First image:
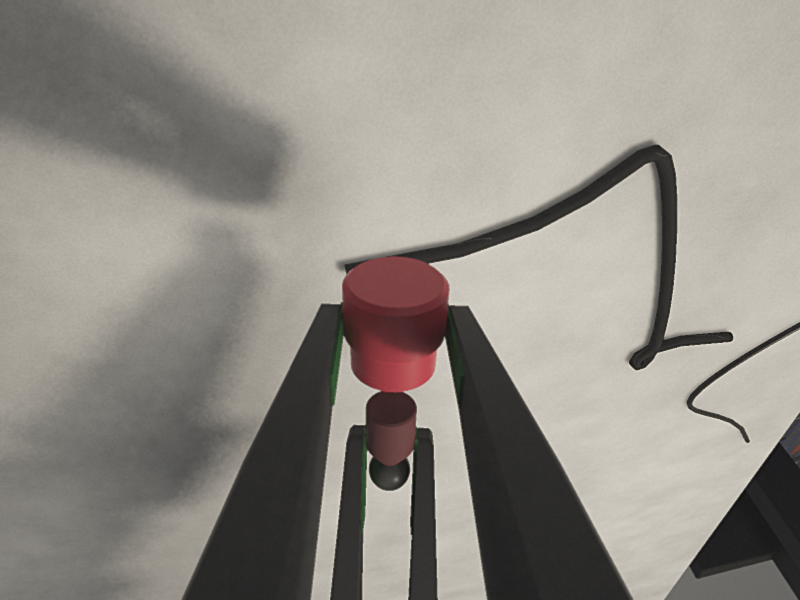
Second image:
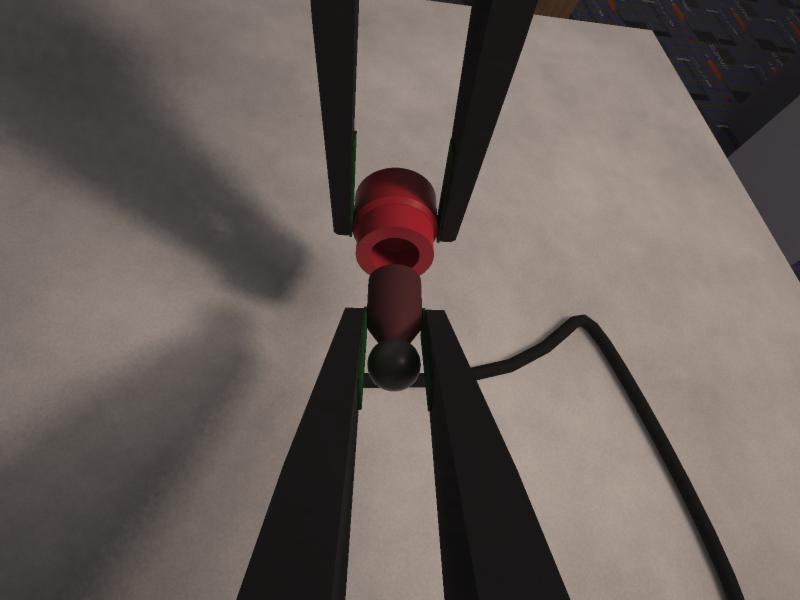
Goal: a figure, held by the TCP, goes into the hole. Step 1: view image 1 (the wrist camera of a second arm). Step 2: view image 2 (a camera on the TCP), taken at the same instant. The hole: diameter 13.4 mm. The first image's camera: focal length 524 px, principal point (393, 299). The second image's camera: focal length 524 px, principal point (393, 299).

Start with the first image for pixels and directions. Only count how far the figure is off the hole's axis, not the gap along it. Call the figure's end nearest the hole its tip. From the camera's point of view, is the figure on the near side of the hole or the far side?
The near side.
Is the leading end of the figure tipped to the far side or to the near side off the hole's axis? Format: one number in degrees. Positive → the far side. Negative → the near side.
0
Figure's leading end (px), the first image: (391, 406)
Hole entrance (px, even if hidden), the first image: (393, 362)
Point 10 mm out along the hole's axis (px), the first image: (392, 391)
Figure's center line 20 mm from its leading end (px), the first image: (389, 457)
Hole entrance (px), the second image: (394, 255)
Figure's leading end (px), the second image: (394, 280)
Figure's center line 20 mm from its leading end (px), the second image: (394, 346)
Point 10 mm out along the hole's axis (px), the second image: (394, 283)
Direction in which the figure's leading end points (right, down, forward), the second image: [0.01, -0.77, 0.64]
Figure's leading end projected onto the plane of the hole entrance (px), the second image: (395, 247)
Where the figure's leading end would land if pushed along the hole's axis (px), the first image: (392, 370)
